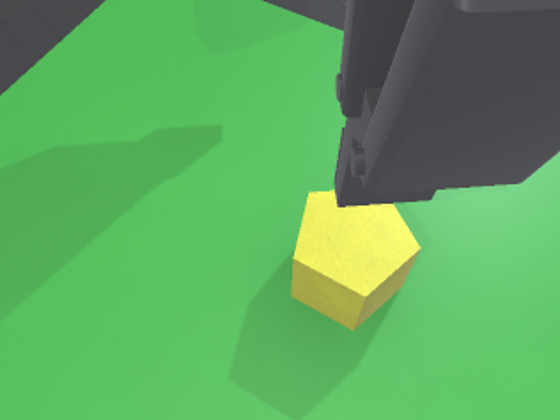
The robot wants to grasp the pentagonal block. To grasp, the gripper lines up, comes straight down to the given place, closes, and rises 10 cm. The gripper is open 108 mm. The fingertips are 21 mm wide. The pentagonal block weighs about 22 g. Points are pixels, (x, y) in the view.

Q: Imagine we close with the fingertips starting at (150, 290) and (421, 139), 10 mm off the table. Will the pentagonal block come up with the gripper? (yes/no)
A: no
